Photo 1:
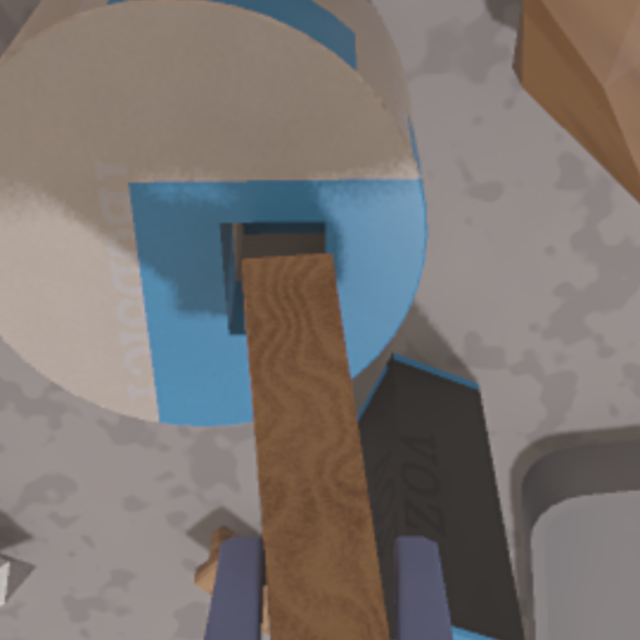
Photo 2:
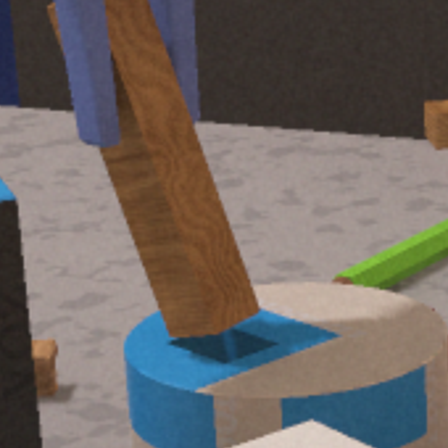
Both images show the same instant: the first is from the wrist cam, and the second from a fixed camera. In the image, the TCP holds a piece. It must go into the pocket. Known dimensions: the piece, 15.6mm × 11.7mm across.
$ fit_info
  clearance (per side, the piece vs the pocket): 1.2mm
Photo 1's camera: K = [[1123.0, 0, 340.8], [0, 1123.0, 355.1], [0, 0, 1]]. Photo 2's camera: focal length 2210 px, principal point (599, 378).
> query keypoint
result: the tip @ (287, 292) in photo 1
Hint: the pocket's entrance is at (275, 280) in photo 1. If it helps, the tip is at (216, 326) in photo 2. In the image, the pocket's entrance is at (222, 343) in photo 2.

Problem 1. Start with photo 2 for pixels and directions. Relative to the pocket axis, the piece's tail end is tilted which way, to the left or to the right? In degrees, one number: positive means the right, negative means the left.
-16
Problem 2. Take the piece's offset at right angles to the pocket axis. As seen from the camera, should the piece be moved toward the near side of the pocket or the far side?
far
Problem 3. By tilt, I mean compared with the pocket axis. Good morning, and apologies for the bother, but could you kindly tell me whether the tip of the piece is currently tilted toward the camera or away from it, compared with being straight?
Toward
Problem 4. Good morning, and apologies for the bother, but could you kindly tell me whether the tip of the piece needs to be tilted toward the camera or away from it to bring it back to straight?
Away
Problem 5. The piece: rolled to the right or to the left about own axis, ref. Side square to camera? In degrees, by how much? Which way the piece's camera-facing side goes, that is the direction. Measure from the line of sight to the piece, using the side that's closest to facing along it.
34° right
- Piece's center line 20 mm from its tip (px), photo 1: (300, 413)
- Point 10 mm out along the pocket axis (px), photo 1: (272, 319)
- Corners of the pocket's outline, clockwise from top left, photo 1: (219, 222), (325, 221), (327, 333), (228, 335)
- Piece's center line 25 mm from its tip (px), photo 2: (171, 206)
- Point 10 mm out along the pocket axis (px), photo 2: (219, 295)
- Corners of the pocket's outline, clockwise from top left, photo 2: (165, 342), (219, 323), (279, 343), (225, 363)
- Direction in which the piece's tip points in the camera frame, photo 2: [0.30, 0.92, 0.25]
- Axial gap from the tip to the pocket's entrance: 4.3 mm
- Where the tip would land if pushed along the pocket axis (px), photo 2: (217, 346)
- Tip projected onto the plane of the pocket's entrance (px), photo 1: (288, 276)
